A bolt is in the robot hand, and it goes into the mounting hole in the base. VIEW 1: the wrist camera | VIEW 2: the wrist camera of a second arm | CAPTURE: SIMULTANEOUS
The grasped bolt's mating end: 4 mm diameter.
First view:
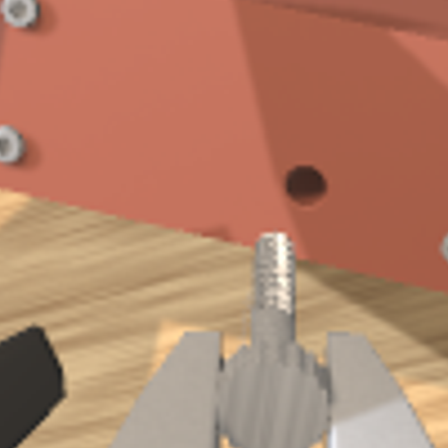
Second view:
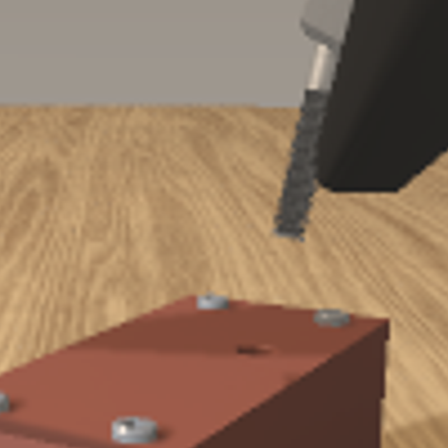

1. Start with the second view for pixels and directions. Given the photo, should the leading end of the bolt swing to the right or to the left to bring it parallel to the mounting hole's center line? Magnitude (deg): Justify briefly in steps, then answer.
Leading end at (287, 237)
10 mm back along its center line: (309, 145)
If it were straight, that would be at (292, 143)
The difference has a component of 17.6 px to the right
At about 9.65 px/mm, that's 17.6 / 9.65 = 1.8 mm
Its rear end leans asin(1.8 / 10) = 10° that way, so its leading end points to the left
=> Right, 10 degrees
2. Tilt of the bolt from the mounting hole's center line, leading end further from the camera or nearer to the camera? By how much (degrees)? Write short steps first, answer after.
If it were straight, the bolt would be seen about 81° from end-on
It's seen about 92° from end-on
Its rear end leans 92 - 81 = 11° further from the camera, so its leading end points nearer to the camera
=> Nearer, 11 degrees
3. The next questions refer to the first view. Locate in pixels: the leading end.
(274, 248)
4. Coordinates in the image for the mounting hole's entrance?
(305, 187)
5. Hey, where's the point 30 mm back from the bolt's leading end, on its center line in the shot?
(272, 410)
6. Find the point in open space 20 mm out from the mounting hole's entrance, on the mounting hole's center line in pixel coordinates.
(258, 244)
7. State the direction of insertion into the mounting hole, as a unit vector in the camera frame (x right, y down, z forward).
[0.24, -0.31, 0.92]
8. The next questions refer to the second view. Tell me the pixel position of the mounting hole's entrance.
(256, 350)
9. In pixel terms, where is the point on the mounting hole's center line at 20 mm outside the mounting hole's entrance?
(265, 168)
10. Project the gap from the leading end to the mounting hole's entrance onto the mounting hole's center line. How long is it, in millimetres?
12.8 mm
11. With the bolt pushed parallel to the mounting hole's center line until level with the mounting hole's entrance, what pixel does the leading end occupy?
(281, 353)
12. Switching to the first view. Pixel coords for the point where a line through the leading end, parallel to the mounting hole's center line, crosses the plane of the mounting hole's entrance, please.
(303, 212)
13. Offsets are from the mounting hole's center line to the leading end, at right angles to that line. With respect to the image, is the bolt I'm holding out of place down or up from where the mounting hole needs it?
down
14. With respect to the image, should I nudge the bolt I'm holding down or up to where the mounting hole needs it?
up
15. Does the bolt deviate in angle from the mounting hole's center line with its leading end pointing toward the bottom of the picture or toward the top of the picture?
Up
